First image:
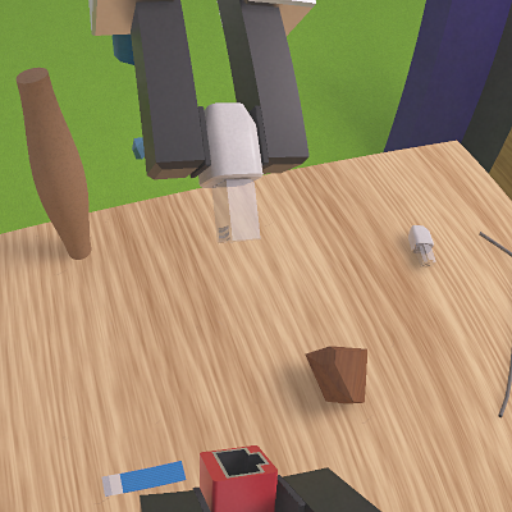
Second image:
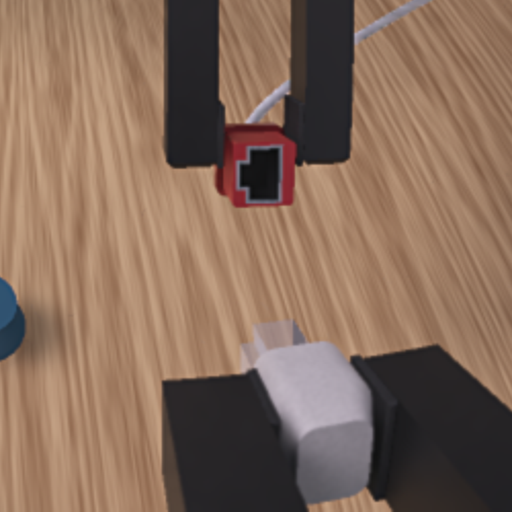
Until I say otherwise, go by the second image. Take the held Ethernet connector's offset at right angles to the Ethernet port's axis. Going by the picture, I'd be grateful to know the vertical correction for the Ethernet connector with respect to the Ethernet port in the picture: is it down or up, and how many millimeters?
Up, 21 mm
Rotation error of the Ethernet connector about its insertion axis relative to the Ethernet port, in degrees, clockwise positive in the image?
-4
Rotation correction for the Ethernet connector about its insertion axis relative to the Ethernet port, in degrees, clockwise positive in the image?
+4
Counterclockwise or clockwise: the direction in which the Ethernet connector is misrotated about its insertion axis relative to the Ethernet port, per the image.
counterclockwise
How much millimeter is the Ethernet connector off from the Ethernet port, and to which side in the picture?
7 mm to the left
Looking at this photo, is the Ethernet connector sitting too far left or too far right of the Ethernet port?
It's sitting too far left.
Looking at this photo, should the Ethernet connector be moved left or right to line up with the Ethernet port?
It should be moved right.
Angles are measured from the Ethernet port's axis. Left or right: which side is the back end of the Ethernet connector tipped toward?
Right
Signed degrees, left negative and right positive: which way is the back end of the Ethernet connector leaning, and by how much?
+2°
